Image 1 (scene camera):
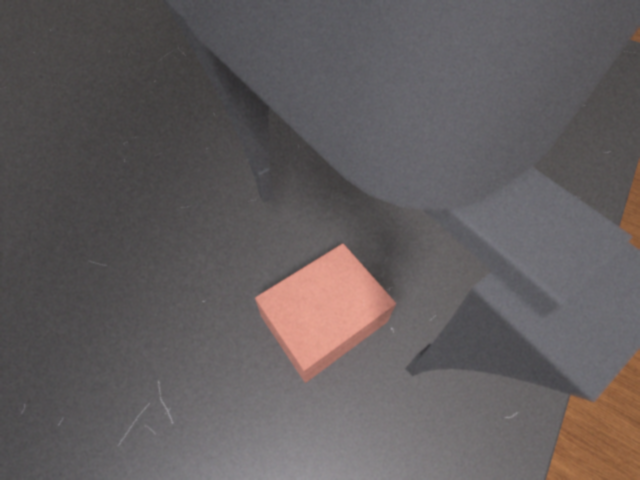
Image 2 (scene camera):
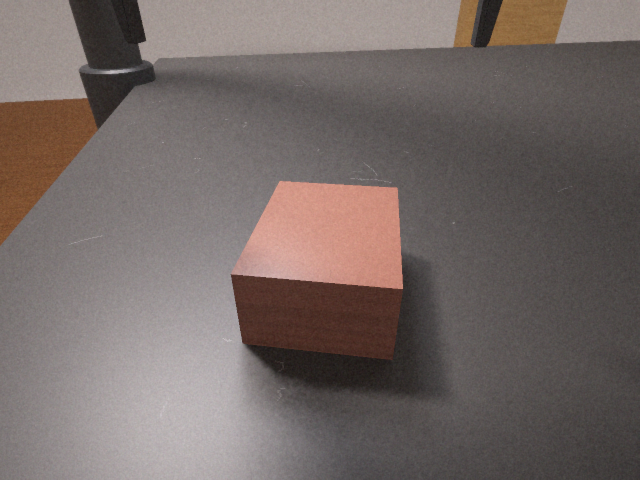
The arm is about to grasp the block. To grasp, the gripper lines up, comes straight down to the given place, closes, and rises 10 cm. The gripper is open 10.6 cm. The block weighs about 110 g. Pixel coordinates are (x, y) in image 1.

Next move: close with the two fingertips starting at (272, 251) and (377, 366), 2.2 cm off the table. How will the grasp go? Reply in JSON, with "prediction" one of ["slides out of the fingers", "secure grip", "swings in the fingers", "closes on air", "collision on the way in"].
{"prediction": "secure grip"}
